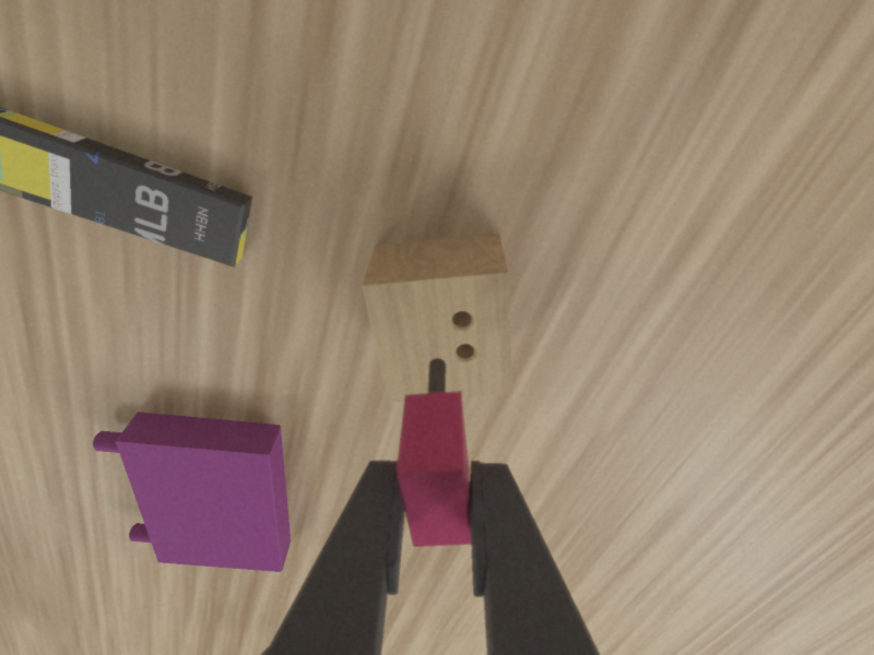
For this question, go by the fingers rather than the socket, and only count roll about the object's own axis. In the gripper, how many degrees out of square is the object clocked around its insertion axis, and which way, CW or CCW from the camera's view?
6.7° CCW
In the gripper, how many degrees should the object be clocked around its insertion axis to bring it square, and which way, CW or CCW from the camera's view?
6.7° CW
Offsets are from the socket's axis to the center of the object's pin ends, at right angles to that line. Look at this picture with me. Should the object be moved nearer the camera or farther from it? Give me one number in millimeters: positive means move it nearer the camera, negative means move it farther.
+3.0 mm
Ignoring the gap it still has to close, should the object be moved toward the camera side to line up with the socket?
Yes
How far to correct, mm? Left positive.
-4.8 mm
